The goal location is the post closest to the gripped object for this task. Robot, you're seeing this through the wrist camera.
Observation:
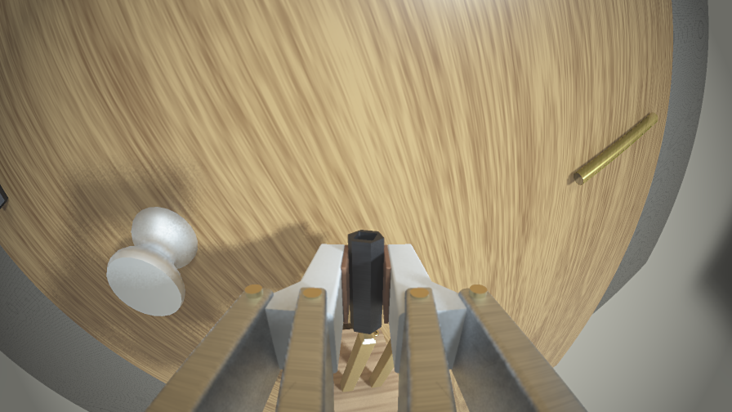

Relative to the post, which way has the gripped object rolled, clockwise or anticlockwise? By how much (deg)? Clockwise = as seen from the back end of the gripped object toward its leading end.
31° clockwise
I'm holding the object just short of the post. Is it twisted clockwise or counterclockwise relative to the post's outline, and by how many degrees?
Clockwise, 31 degrees.
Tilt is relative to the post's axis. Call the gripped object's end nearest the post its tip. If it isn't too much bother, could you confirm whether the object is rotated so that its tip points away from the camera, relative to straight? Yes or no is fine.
No
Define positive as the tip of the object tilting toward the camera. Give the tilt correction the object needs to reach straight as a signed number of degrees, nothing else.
-11
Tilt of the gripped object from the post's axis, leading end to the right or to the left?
right
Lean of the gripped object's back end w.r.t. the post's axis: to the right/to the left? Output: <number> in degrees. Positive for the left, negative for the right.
15
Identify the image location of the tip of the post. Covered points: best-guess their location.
(367, 335)
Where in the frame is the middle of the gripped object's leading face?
(365, 324)
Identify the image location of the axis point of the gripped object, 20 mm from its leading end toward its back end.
(365, 282)
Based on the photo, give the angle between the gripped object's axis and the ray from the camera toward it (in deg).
50
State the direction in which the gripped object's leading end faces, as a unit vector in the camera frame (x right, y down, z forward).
[0.00, 0.96, 0.27]
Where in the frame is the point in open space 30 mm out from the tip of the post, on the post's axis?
(386, 287)
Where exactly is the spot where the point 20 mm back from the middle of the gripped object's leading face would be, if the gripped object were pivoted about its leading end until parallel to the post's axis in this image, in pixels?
(377, 292)
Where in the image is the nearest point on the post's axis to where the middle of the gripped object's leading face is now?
(371, 326)
